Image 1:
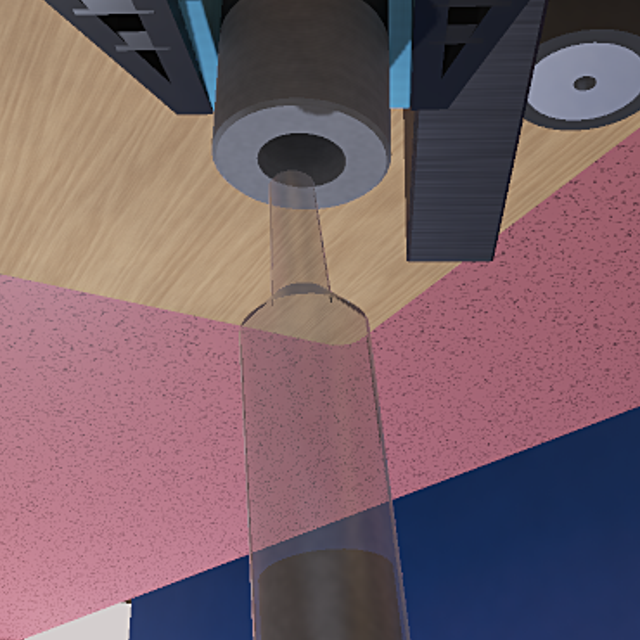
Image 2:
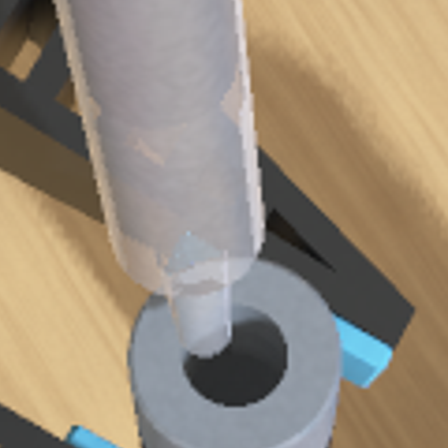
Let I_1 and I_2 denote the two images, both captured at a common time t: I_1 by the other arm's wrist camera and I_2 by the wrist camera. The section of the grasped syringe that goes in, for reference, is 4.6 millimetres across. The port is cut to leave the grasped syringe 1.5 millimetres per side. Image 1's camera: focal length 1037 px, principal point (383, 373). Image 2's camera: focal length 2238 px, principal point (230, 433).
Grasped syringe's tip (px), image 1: (291, 186)
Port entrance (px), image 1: (301, 161)
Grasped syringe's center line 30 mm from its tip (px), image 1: (320, 517)
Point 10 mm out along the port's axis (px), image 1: (299, 260)
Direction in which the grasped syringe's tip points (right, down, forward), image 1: [-0.11, -0.84, 0.53]
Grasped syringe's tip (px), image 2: (204, 332)
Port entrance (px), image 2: (234, 355)
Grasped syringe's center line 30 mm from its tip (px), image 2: (165, 101)
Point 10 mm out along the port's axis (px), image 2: (234, 311)
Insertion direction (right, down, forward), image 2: [0.01, 0.26, 0.96]
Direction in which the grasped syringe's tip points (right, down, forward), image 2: [0.06, 0.40, 0.91]
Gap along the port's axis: 0.4 cm
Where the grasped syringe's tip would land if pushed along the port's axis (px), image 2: (205, 349)
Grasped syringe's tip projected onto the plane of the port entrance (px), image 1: (292, 146)
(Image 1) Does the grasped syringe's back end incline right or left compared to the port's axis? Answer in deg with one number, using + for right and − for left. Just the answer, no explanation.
5
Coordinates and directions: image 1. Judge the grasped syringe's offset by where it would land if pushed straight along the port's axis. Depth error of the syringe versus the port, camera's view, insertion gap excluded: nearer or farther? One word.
nearer
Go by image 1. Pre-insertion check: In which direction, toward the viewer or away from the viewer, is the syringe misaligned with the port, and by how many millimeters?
Toward the viewer, 2 mm
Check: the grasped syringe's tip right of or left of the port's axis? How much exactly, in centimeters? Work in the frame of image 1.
Left, 0.1 cm
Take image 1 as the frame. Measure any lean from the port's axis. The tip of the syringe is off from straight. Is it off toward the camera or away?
away
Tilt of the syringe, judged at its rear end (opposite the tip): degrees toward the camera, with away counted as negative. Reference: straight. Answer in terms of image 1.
8°
